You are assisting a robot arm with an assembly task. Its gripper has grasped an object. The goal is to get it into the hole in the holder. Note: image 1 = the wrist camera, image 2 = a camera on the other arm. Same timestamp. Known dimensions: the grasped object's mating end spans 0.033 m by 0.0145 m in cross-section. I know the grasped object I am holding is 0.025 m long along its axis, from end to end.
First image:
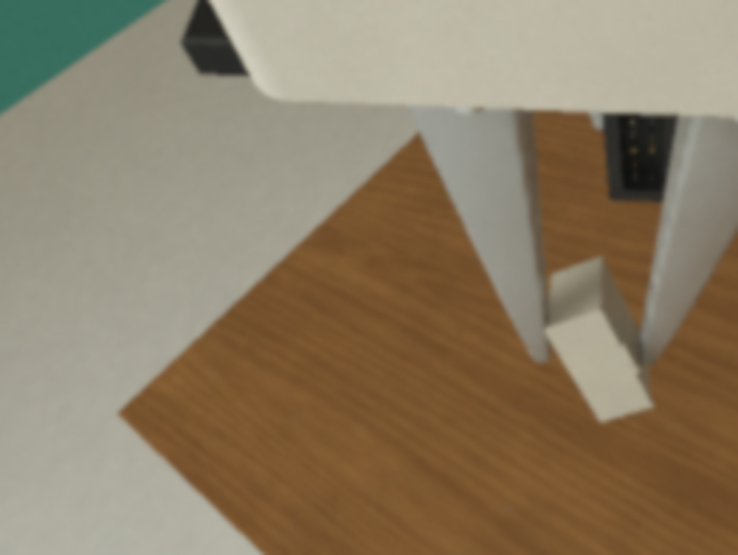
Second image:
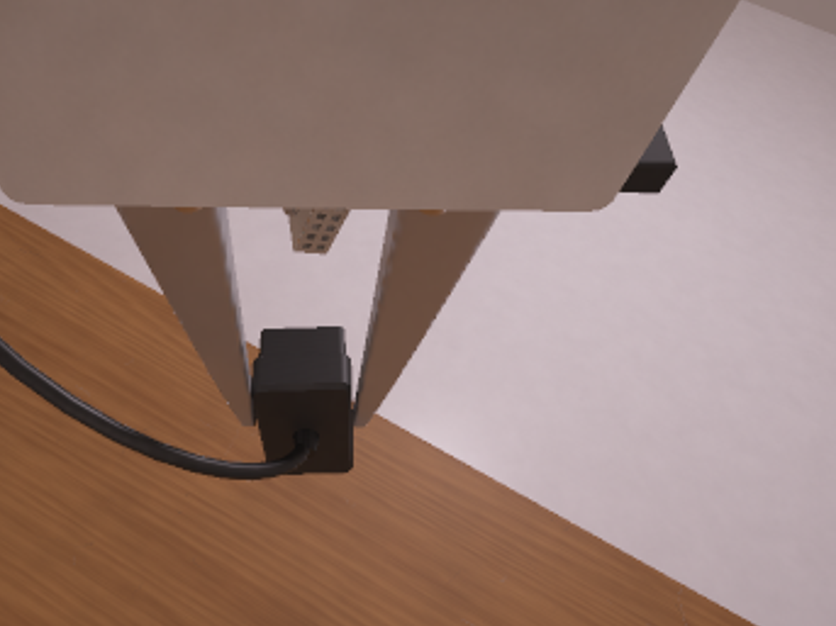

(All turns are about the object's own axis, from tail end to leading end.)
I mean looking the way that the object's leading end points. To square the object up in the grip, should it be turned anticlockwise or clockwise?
clockwise
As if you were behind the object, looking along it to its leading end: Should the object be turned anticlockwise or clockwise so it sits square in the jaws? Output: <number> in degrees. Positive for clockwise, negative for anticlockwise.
25.5
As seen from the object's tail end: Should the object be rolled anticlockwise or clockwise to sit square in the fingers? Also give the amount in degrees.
25.5 degrees clockwise
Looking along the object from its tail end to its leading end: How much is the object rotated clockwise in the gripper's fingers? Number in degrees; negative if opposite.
-25.5
